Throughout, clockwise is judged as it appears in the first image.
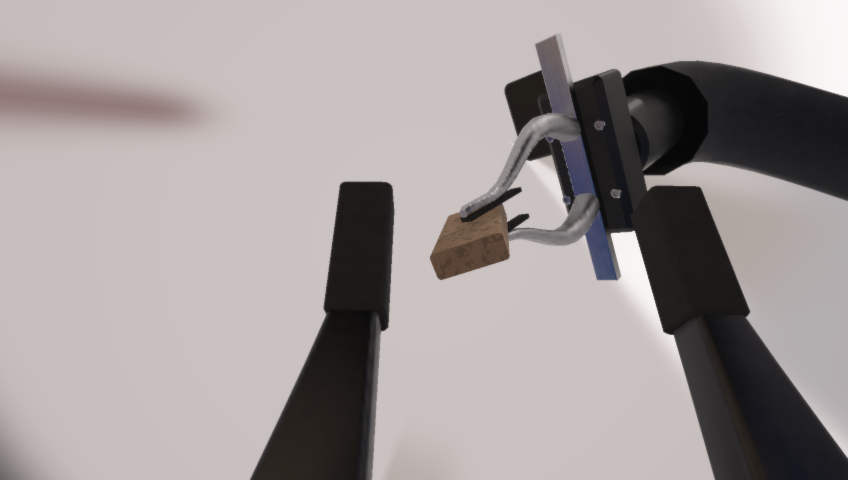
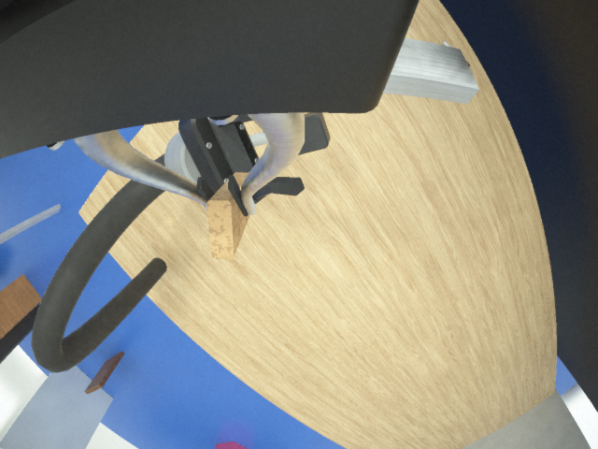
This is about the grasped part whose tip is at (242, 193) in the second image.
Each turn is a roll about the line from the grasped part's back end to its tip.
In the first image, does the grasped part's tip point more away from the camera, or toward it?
Toward
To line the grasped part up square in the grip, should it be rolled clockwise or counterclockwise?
Clockwise
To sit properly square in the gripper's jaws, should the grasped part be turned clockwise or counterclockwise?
Clockwise
